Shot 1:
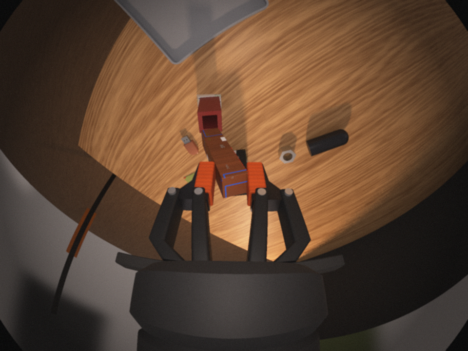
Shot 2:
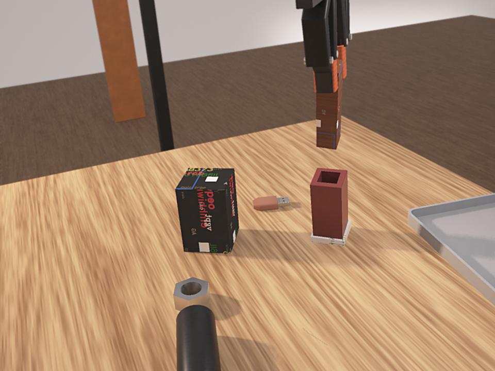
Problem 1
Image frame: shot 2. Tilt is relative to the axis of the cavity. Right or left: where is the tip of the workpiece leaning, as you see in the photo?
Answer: left
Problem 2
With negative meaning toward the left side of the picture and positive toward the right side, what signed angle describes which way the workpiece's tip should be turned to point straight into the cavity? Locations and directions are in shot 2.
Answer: +2°
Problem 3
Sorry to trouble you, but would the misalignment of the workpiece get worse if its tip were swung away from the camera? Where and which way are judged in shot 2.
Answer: Yes
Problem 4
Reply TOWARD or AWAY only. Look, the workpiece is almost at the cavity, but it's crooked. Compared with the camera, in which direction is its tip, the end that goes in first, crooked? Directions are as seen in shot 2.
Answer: AWAY
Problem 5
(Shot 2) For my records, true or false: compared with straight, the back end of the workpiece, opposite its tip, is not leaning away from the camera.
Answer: True
